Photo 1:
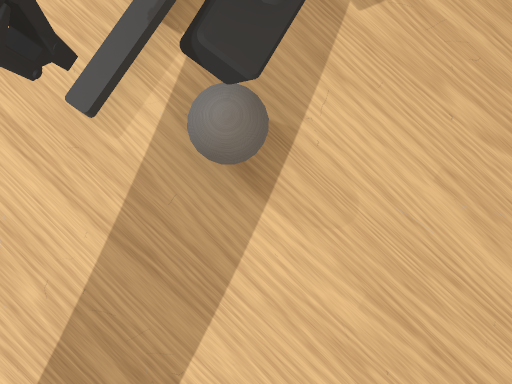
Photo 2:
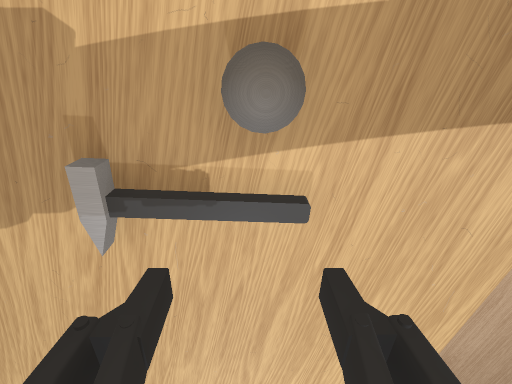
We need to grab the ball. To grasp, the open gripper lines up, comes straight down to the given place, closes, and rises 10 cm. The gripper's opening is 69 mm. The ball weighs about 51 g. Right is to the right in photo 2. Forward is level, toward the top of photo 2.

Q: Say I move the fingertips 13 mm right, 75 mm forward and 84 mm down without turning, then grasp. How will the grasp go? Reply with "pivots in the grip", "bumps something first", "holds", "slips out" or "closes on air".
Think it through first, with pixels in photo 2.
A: Open fingertips: (211, 93) and (319, 96)
Their height above the table: 34 mm
Way in: clear.
The fingers overlap it by 21 mm from their tips.
Width at the pads: 52 mm
Once gripped, the pads press on it about 10° from head-on.
Weight: about 51 g
Center of mass: (263, 90), 2 mm horizontally from the middle of where it's gripped
The pads can hold that.
Answer: holds

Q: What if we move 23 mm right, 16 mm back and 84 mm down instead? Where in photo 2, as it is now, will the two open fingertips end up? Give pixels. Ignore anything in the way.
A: (232, 218) and (320, 218)

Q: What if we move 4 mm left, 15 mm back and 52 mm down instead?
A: (190, 242) and (293, 242)

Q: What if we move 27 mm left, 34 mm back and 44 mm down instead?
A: (156, 273) and (259, 273)
